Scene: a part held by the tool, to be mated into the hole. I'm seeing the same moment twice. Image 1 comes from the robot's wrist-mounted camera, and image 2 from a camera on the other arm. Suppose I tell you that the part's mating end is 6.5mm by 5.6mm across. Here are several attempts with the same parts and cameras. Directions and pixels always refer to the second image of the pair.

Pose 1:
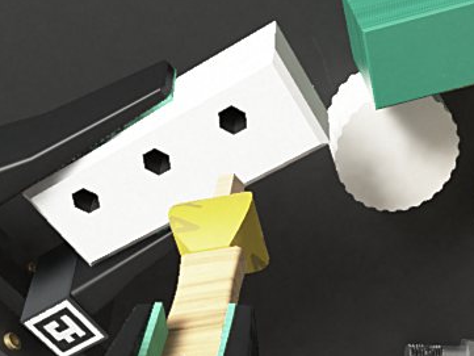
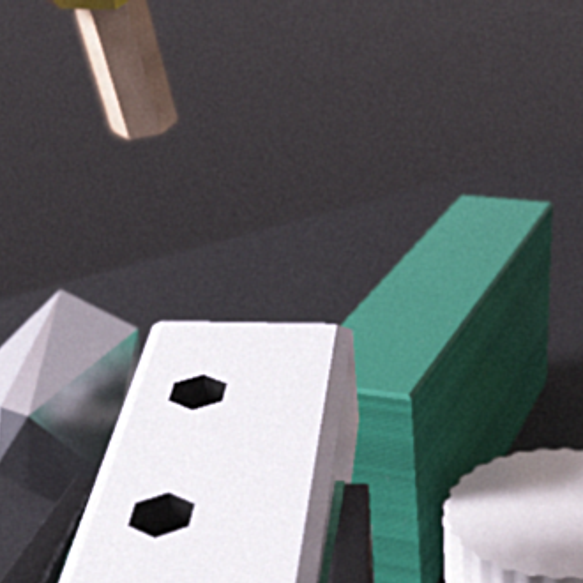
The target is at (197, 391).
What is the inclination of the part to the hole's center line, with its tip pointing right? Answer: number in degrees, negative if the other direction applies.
5
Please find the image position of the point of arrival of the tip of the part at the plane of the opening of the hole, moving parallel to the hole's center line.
(196, 384)

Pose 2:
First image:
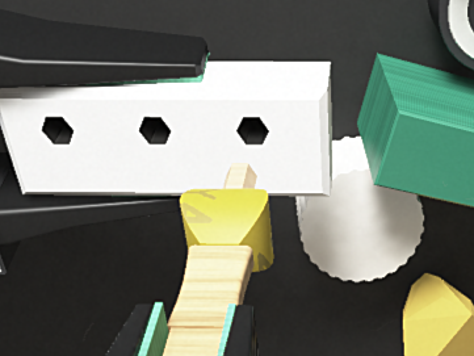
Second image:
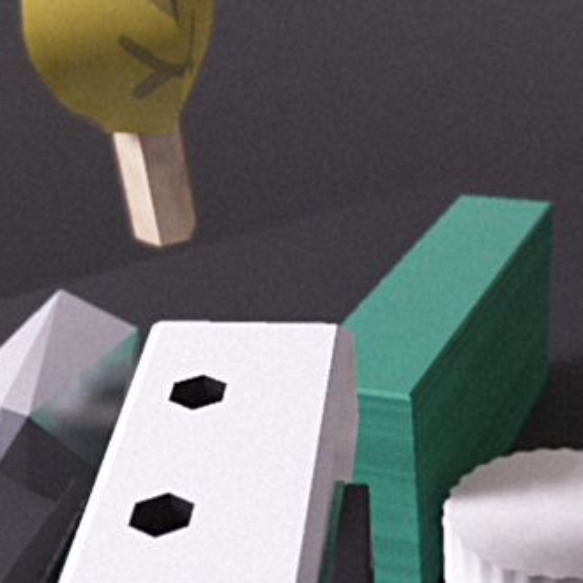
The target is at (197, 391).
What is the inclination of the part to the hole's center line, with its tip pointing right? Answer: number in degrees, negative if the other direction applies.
0
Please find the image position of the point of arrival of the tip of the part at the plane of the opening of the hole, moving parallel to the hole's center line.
(197, 391)

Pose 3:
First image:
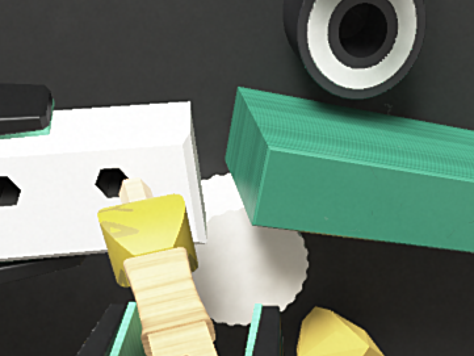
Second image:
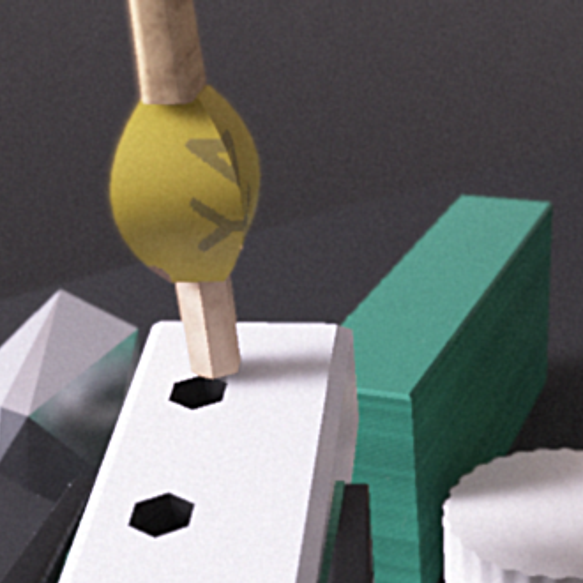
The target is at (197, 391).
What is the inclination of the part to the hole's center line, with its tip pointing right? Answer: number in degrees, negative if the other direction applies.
-2
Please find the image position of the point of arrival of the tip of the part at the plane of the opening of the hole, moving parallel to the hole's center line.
(217, 372)

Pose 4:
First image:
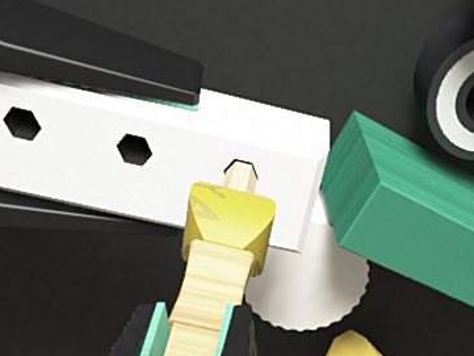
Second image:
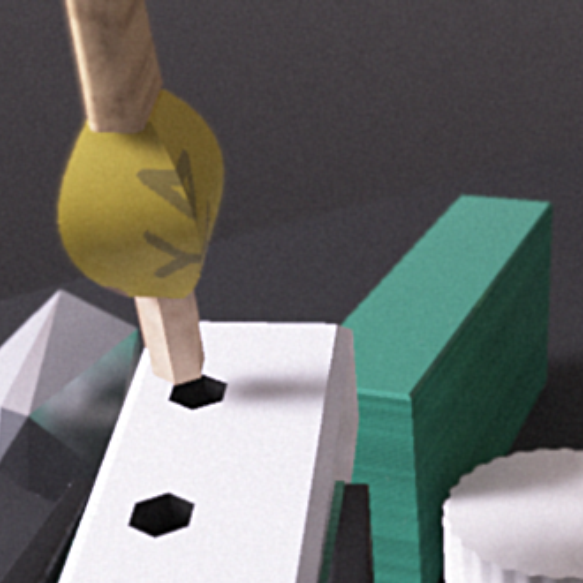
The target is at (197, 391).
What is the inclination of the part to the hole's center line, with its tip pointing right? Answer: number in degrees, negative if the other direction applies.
0
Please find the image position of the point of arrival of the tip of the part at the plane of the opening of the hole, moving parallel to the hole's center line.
(184, 391)

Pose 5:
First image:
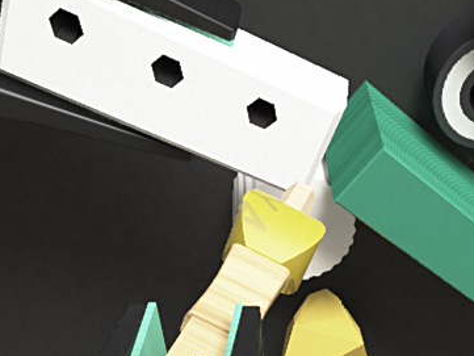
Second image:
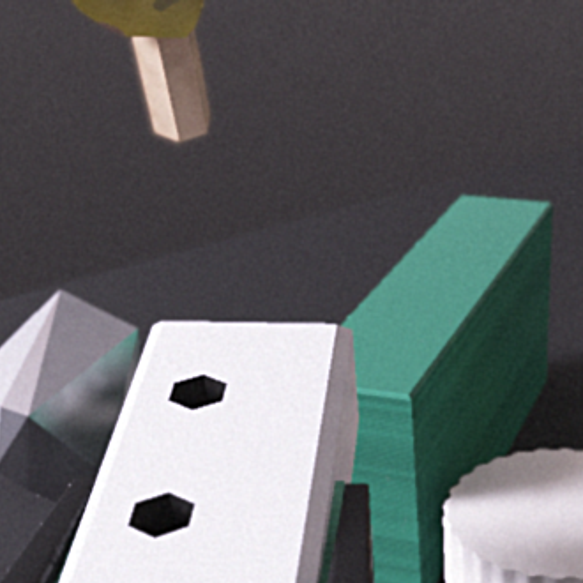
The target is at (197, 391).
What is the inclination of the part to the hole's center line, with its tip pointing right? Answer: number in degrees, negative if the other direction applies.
2
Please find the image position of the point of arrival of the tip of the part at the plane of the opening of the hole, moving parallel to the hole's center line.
(219, 336)

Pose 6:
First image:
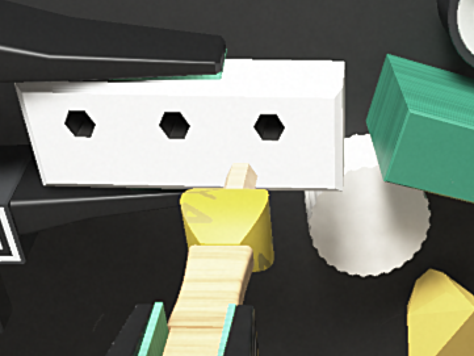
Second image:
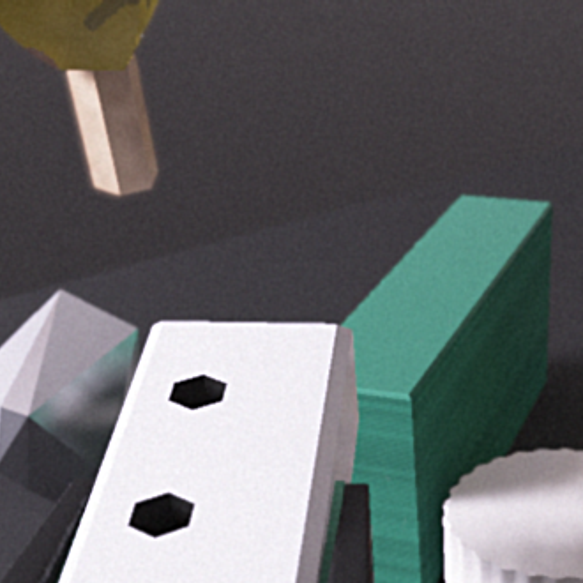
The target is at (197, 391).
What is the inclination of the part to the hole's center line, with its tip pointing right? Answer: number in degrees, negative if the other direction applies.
0
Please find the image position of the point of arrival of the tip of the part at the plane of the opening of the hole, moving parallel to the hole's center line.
(175, 405)
